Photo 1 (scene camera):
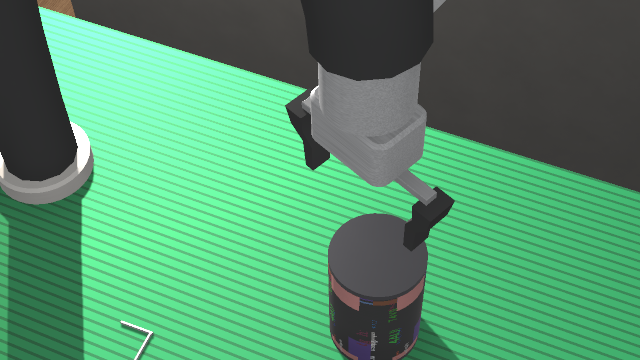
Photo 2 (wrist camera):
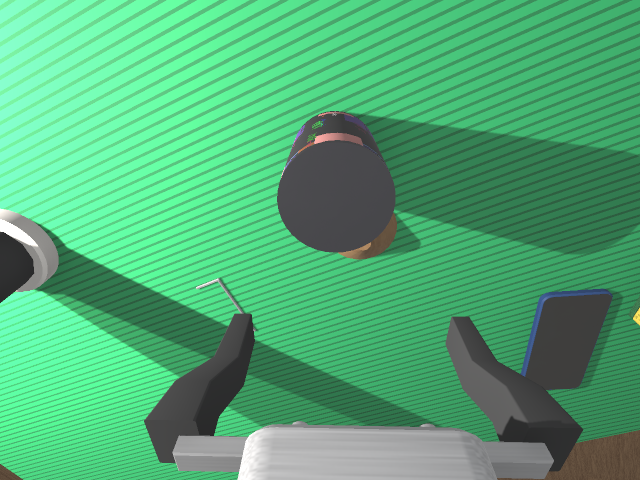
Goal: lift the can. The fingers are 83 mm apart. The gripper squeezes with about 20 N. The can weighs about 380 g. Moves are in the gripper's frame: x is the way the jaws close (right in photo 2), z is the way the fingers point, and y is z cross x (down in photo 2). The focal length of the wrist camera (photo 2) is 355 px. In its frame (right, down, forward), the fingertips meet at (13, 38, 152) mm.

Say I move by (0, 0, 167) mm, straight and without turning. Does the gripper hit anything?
Yes.

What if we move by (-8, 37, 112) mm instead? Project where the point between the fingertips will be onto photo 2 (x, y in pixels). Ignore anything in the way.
(329, 262)

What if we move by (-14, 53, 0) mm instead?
(318, 409)

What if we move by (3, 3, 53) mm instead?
(350, 267)

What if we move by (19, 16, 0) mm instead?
(392, 357)
